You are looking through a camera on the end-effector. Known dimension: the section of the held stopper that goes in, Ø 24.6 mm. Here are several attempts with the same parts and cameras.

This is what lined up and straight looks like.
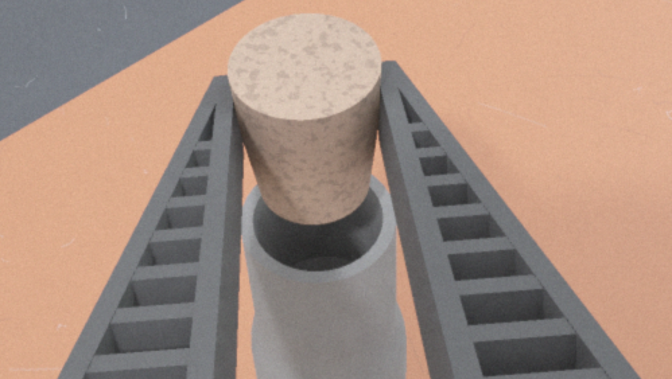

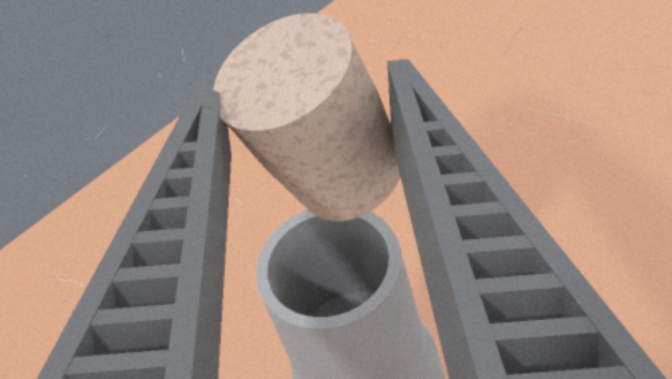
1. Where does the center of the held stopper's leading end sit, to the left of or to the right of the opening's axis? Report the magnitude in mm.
Right, 10 mm
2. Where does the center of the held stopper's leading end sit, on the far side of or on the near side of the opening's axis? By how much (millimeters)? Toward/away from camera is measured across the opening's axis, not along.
Near side, 2 mm
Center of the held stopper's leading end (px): (351, 174)

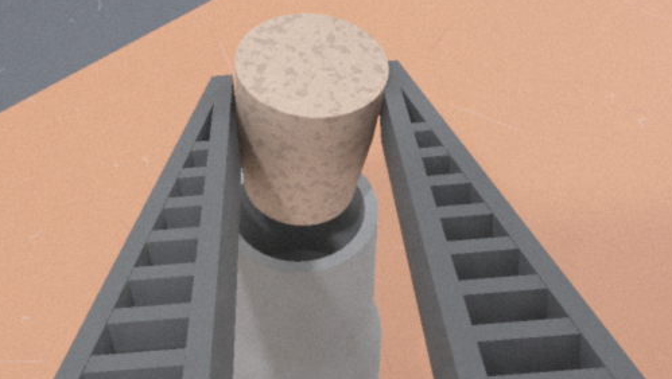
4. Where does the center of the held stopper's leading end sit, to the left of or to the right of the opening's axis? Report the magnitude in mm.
0 mm
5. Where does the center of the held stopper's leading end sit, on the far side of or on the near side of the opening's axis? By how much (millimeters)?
0 mm
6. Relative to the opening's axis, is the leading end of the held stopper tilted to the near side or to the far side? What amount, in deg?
Near side, 1 deg
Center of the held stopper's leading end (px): (299, 181)

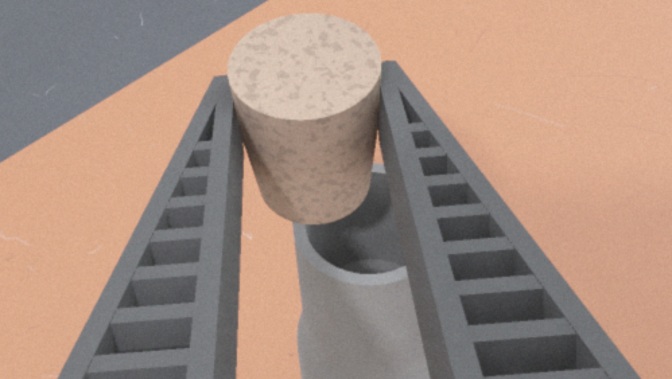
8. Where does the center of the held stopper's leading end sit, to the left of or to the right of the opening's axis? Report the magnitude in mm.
Left, 10 mm
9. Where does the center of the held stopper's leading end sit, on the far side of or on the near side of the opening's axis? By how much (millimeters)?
Near side, 2 mm
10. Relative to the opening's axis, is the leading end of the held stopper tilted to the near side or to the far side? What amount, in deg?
0 deg
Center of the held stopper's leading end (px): (314, 180)

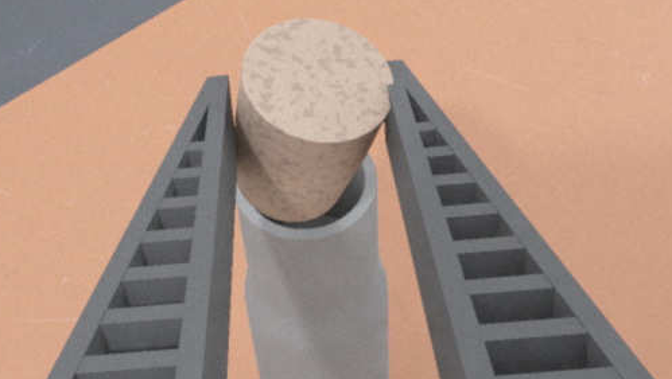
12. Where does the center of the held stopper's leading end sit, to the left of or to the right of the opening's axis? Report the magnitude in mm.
Left, 3 mm
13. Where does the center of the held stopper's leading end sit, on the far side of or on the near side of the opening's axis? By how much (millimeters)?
Near side, 13 mm
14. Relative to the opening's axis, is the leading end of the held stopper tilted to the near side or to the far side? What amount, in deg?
Far side, 7 deg
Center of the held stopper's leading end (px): (288, 173)

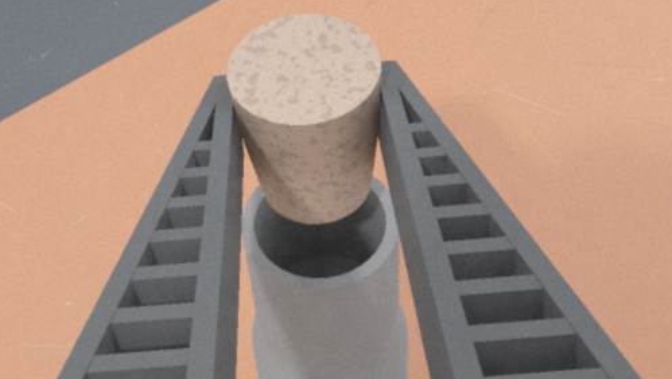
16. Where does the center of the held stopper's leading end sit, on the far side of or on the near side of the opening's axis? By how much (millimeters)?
Far side, 3 mm
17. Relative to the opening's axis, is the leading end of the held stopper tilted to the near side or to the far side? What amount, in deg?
0 deg
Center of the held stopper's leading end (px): (316, 178)

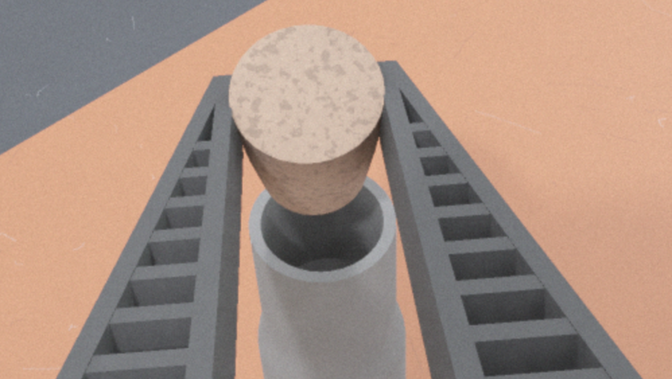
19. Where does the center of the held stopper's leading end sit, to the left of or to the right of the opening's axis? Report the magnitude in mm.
Left, 1 mm
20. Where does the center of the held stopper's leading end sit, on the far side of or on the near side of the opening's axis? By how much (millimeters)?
Near side, 2 mm
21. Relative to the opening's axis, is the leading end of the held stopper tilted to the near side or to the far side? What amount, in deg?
Far side, 18 deg
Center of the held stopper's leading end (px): (313, 163)

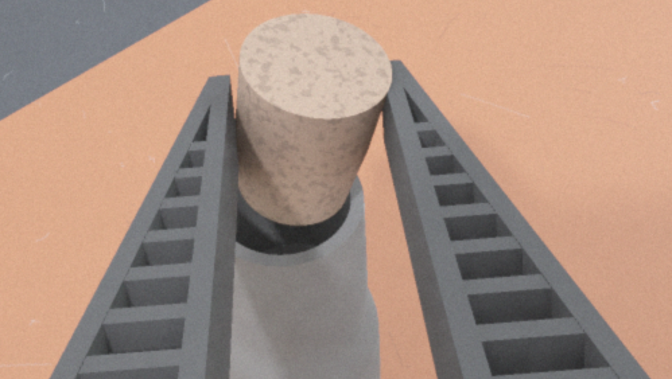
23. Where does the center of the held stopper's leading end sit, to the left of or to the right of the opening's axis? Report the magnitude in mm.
Right, 2 mm
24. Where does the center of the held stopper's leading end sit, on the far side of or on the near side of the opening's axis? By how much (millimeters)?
Far side, 1 mm
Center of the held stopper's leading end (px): (292, 181)
